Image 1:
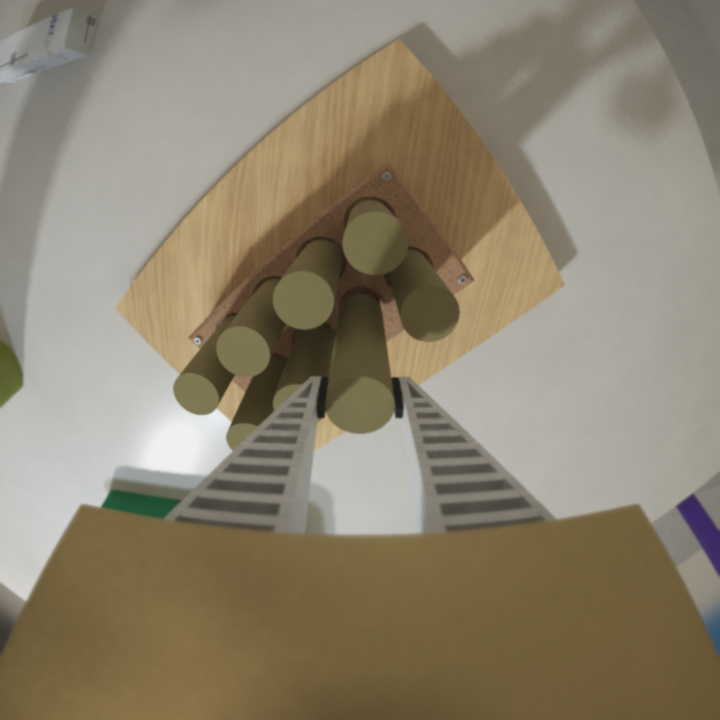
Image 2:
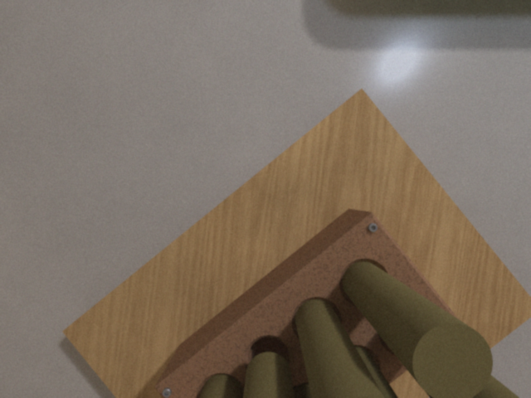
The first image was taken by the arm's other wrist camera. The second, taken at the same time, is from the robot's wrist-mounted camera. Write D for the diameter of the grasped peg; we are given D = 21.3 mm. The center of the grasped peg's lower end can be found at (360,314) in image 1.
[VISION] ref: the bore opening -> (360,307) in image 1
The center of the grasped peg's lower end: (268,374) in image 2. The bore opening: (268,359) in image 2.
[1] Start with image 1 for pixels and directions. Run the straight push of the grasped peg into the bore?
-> Yes. It's lined up and straight, so slide it straight in.
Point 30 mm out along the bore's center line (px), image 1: (360,330)
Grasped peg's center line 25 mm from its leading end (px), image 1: (360,335)
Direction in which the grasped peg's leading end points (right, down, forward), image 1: [0.00, -0.49, 0.87]
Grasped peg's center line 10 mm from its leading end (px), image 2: (268,390)
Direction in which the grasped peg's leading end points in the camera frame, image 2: [0.01, -0.01, 1.00]
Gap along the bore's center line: 10 mm
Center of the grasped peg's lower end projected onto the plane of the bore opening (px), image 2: (268,360)
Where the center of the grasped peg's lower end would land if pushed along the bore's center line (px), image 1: (360,307)
